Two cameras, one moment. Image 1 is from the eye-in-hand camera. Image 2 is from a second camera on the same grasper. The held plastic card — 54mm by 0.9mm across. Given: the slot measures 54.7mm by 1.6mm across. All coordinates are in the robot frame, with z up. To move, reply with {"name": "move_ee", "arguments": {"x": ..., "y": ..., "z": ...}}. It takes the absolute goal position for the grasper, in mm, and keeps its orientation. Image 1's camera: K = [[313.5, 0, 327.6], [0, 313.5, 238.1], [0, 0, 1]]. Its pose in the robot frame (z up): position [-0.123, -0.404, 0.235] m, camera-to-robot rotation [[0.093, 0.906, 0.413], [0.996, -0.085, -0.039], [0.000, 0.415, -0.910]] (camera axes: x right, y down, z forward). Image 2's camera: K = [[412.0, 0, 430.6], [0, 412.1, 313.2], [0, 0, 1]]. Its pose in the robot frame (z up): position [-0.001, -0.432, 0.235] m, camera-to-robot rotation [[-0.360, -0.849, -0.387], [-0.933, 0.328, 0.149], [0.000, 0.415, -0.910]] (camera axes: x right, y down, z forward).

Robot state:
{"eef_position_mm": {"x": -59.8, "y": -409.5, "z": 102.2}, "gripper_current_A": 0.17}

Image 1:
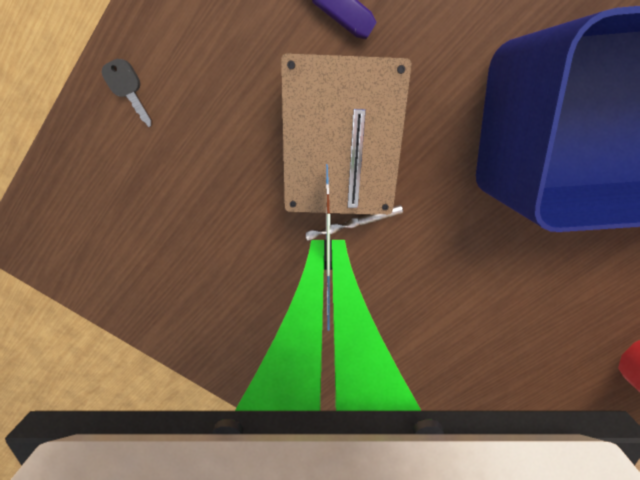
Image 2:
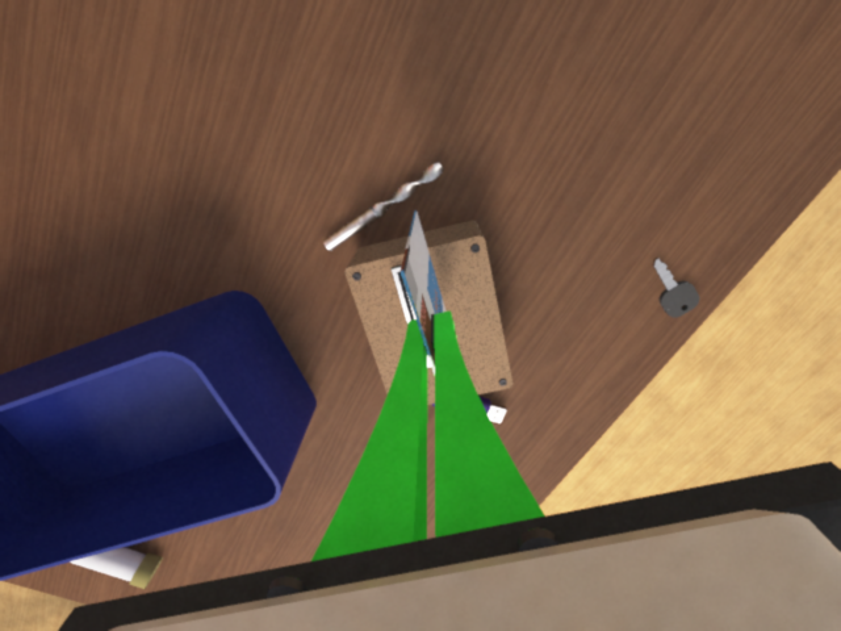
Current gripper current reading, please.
0.17 A

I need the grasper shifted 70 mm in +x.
{"name": "move_ee", "arguments": {"x": 10.2, "y": -409.5, "z": 102.2}}

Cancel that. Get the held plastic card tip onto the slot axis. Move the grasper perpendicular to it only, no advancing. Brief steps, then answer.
Now at {"x": -59.8, "y": -409.5, "z": 102.2}
Move by {"x": -25.8, "y": 20.5, "z": 0.0}
x: -59.8 - 25.8 = -85.6
y: -409.5 + 20.5 = -389.0
z: 102.2 + 0.0 = 102.2
Final answer: {"name": "move_ee", "arguments": {"x": -85.6, "y": -389.0, "z": 102.2}}
